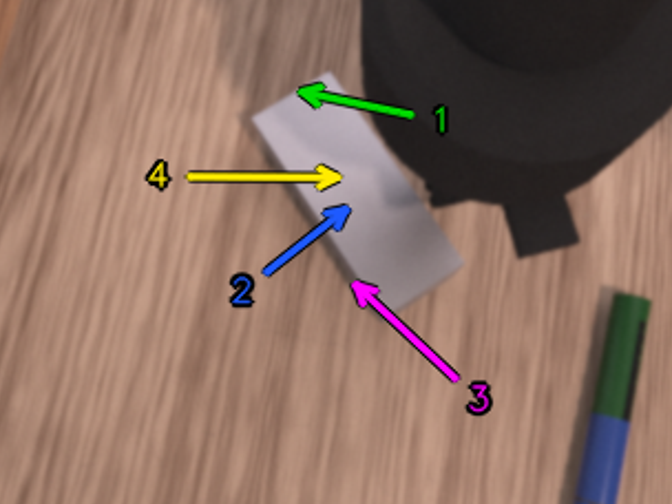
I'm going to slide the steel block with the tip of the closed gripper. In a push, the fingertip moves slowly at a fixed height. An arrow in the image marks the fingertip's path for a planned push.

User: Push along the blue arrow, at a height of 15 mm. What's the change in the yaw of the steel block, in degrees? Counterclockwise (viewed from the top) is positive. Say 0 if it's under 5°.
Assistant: 0
